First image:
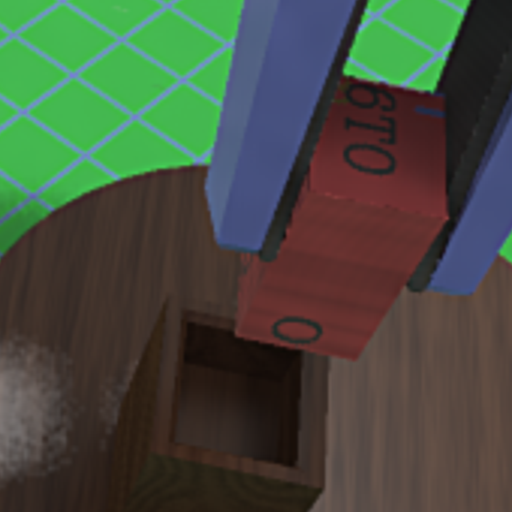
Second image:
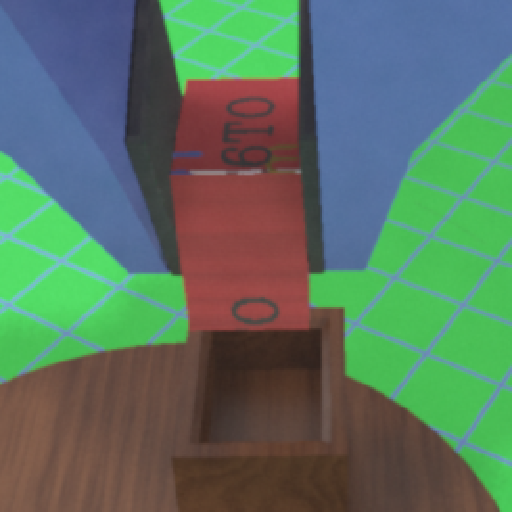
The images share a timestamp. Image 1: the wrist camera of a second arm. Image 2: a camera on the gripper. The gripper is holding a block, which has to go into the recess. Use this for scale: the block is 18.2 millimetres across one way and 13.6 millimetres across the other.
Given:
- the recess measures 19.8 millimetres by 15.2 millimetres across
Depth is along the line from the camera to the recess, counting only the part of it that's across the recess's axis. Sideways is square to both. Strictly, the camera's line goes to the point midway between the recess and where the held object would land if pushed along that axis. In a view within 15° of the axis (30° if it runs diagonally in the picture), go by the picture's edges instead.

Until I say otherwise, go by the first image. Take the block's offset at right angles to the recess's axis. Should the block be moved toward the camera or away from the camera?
toward the camera
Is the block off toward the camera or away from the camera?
away from the camera
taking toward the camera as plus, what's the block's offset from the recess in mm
-0.7 mm
